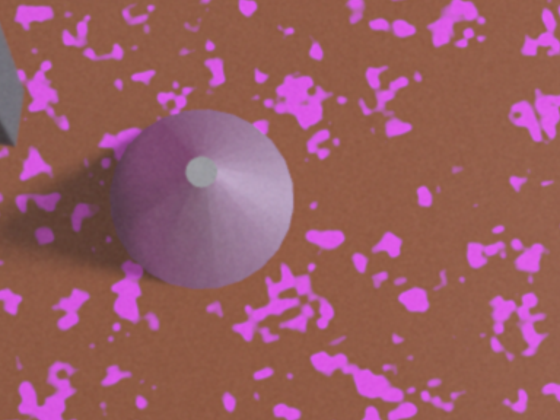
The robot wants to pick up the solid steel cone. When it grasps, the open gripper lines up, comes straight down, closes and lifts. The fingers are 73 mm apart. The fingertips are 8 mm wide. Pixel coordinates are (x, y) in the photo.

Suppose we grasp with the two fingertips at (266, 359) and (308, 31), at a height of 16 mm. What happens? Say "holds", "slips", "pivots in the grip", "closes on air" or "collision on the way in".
closes on air
